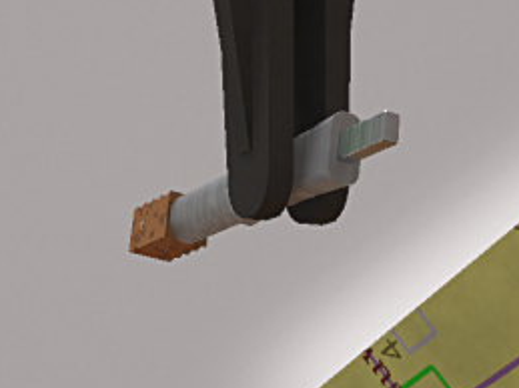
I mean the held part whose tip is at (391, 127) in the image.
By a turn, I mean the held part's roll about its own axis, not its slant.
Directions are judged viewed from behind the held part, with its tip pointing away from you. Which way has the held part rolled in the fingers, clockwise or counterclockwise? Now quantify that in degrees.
9.3° counterclockwise
